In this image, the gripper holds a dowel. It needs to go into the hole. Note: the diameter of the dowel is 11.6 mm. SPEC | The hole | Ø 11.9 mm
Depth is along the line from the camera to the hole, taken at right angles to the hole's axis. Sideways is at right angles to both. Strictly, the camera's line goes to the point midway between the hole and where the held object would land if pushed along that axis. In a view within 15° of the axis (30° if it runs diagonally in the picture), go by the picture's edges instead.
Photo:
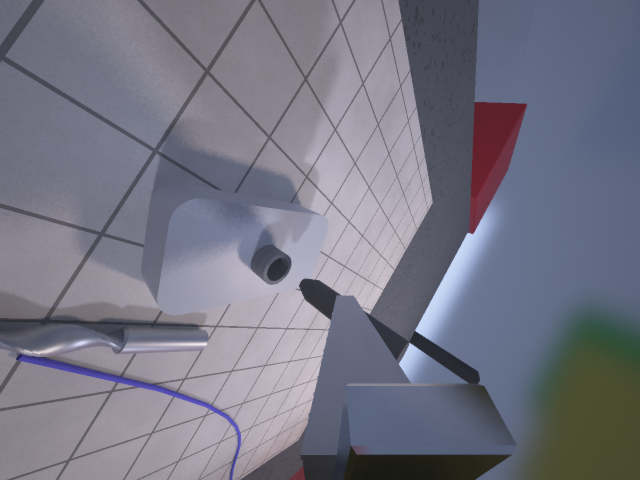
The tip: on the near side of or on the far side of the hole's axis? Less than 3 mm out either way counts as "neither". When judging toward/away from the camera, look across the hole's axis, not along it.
Far side
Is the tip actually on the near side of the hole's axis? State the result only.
No
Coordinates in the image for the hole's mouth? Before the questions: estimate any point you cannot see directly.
(278, 269)
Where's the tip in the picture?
(303, 283)
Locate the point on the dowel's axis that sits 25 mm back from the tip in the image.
(342, 312)
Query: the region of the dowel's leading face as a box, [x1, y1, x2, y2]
[299, 278, 307, 288]
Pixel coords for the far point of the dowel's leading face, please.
(305, 285)
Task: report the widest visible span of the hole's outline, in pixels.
27 px
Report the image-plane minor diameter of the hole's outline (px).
17 px
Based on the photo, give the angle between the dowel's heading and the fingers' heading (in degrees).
46°
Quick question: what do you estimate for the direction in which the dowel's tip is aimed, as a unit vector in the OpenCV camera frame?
[-0.72, -0.39, 0.58]
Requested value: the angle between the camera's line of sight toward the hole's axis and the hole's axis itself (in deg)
50°
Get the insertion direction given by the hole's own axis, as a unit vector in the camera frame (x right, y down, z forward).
[-0.72, -0.39, 0.58]
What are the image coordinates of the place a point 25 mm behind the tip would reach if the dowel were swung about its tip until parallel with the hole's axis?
(342, 312)
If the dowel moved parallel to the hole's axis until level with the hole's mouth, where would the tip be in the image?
(296, 278)
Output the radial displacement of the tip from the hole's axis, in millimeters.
15.4 mm
